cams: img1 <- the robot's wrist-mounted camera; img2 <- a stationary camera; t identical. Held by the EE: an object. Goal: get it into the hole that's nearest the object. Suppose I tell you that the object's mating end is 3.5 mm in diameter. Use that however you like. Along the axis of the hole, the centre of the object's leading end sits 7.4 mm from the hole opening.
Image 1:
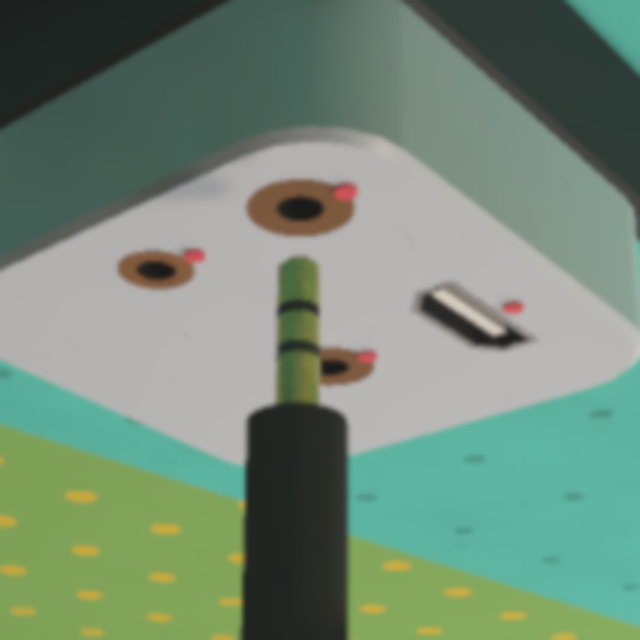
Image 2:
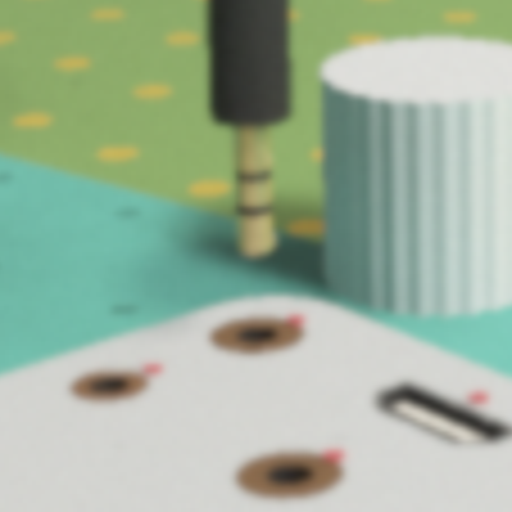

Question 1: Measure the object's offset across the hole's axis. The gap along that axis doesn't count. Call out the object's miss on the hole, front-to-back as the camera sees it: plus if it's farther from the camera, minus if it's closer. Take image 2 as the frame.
+4 mm
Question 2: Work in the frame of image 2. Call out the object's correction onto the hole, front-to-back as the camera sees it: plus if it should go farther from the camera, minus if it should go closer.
-4 mm
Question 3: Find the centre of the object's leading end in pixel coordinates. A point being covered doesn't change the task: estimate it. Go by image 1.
(299, 263)
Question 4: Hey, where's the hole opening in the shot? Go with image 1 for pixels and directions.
(300, 208)
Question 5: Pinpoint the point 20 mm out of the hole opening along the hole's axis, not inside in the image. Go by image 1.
(297, 425)
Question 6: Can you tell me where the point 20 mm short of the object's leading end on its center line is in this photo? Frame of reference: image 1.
(296, 495)
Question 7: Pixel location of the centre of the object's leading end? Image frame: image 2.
(255, 250)
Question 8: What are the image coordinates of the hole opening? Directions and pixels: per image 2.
(257, 335)
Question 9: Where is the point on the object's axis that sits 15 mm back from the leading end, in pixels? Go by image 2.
(250, 106)
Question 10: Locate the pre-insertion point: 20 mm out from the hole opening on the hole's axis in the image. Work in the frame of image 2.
(251, 141)
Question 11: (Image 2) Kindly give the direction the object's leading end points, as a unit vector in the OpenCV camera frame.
[-0.02, 0.96, 0.27]
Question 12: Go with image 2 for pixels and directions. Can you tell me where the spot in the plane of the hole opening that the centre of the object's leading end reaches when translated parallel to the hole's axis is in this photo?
(257, 320)
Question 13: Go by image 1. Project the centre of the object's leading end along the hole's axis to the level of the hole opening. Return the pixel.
(300, 184)
